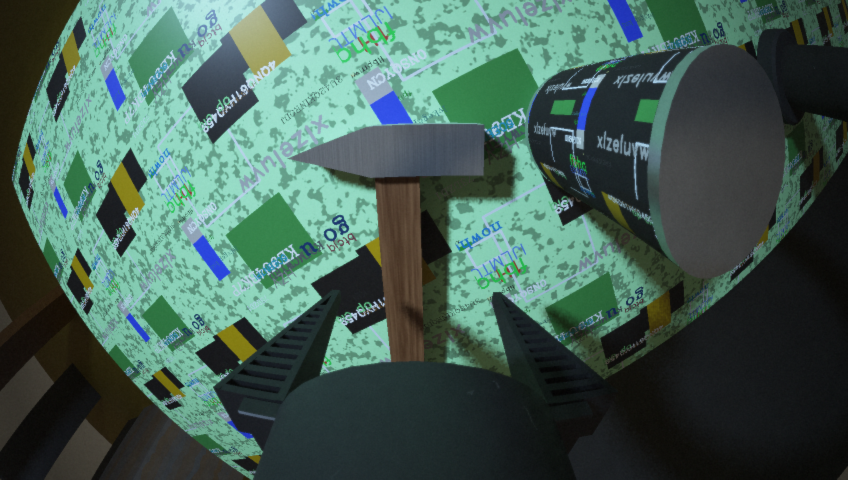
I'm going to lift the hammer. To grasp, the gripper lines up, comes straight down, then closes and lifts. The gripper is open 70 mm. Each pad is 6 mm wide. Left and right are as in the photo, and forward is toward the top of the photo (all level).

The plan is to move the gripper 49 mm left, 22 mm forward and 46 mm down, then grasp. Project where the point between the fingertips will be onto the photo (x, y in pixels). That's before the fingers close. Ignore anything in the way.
(331, 218)

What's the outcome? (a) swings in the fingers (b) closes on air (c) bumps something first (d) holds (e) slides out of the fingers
c

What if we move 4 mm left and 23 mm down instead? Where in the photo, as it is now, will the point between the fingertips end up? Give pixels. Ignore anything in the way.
(408, 273)

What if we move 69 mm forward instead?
(415, 140)

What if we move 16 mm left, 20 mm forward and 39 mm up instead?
(365, 310)

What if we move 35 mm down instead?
(416, 262)

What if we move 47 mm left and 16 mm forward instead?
(311, 265)

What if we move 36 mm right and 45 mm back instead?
(484, 365)
